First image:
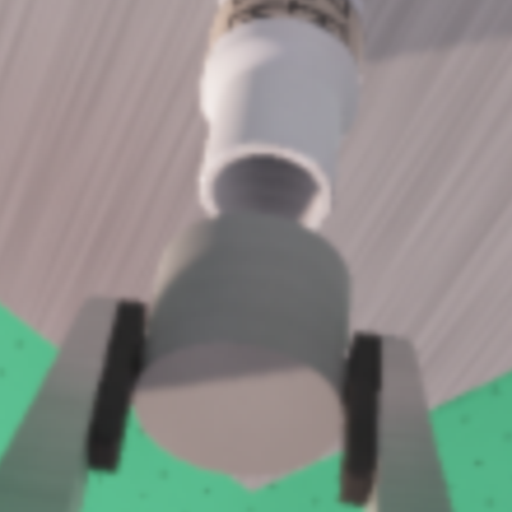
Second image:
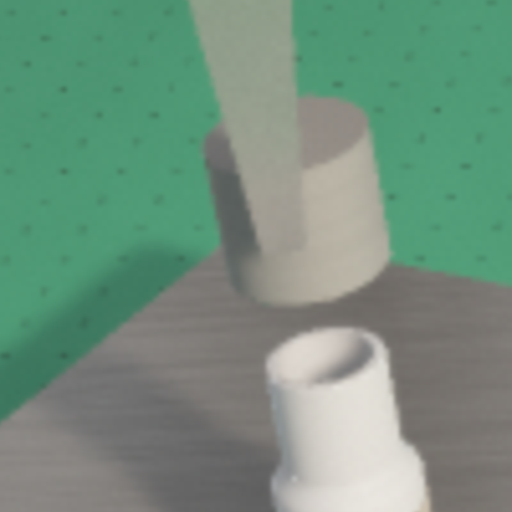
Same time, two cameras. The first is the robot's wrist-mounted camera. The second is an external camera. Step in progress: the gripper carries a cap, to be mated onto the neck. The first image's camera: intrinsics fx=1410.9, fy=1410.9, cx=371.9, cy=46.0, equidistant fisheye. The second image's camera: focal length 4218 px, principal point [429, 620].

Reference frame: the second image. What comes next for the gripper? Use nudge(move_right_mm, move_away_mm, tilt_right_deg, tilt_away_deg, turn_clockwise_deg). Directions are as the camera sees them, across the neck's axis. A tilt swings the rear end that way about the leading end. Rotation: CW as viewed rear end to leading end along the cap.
nudge(-0.2, 0.0, 0, 0, 0)
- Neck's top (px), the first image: [266, 195]
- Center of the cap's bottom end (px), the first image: [255, 281]
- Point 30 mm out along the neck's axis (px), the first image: [235, 430]
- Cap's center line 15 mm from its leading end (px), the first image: [238, 402]
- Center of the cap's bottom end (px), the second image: [309, 265]
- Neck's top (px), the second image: [324, 357]
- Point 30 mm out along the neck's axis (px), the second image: [281, 119]
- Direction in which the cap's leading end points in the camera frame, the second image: [0.15, 0.82, 0.55]
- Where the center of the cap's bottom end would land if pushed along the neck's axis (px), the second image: [326, 357]
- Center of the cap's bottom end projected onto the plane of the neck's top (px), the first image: [266, 197]
